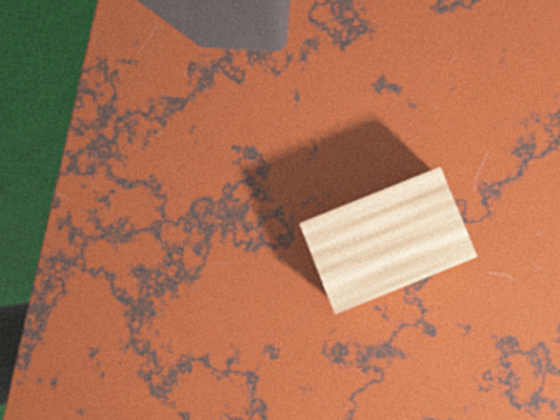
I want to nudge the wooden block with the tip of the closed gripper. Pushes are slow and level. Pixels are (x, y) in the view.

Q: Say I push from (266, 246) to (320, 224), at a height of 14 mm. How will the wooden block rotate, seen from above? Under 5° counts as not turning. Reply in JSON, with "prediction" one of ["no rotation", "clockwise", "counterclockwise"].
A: {"prediction": "clockwise"}
